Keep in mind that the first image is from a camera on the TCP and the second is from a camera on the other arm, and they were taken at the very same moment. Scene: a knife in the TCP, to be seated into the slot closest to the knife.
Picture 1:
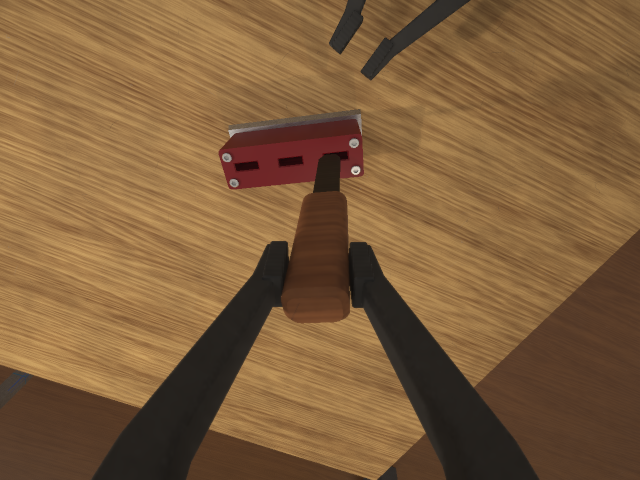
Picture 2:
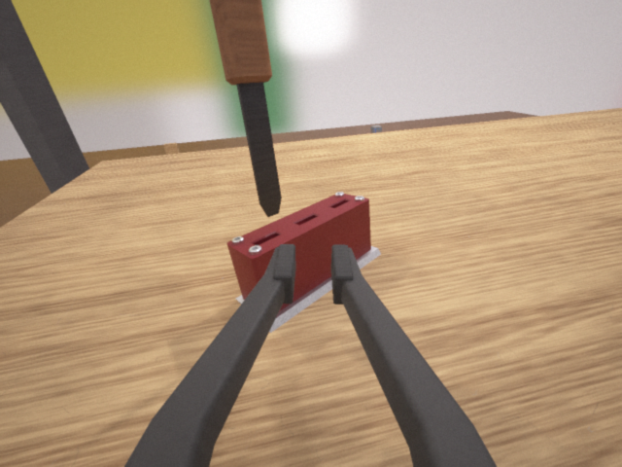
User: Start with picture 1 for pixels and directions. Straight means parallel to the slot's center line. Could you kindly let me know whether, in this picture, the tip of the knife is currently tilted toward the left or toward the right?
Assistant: The tip is tilted toward the right.
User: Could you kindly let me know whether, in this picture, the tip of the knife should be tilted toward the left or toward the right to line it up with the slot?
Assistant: The tip should be tilted toward the left.
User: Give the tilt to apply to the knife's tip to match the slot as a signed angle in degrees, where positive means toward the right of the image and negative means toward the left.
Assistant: -2°
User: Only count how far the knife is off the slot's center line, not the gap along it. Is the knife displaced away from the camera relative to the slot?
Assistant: No
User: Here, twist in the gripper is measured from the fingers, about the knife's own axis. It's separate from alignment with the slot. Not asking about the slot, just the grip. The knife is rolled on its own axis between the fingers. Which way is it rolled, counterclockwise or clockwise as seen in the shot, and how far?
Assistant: Counterclockwise, 8°
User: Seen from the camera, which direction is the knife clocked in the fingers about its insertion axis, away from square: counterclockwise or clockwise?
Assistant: counterclockwise
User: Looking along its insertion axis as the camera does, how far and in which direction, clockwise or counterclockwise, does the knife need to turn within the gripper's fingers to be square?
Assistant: It needs to turn 8° clockwise in the fingers.
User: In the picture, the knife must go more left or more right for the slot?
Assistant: More right
